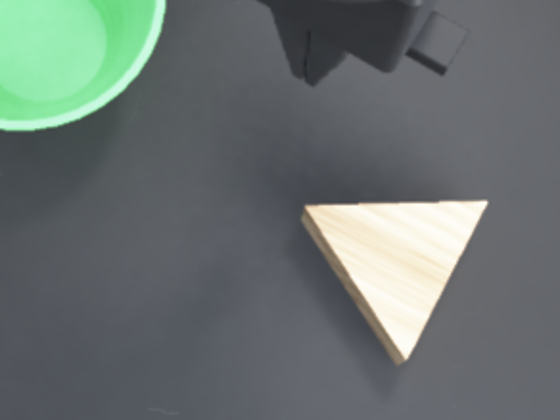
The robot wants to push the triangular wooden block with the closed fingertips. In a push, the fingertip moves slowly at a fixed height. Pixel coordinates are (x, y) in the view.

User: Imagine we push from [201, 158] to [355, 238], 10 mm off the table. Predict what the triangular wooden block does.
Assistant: It slides along with almost no turn.
